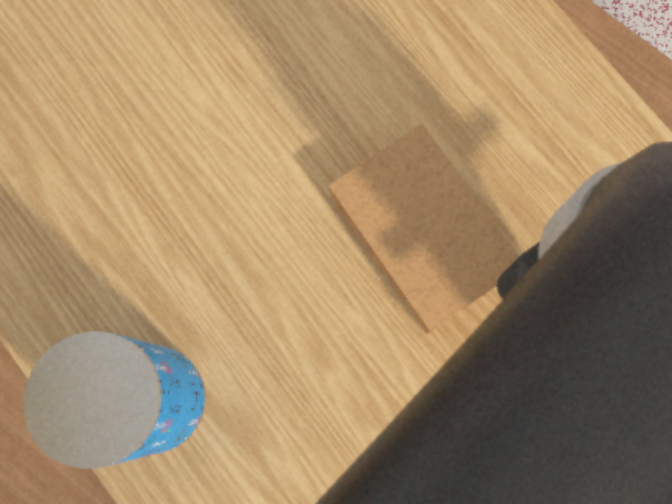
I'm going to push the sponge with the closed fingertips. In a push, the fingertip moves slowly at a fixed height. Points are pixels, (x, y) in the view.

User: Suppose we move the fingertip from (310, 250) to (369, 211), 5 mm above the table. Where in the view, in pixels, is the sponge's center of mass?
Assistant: (424, 229)

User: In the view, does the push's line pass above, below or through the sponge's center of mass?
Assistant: Above it

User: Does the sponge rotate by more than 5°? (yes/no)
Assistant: yes
